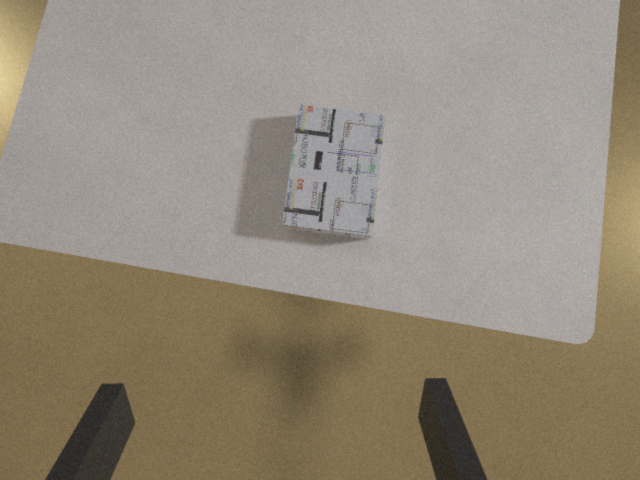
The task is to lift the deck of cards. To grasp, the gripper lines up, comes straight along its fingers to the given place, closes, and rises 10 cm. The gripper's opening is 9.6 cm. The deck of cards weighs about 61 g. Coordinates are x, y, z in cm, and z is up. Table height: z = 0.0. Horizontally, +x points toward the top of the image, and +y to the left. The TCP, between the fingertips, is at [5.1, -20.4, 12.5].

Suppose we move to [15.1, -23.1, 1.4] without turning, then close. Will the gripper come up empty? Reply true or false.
false

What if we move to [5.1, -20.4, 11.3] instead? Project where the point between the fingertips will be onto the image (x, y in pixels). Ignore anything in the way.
[280, 388]

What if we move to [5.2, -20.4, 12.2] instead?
[276, 390]

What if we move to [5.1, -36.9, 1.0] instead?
[550, 347]
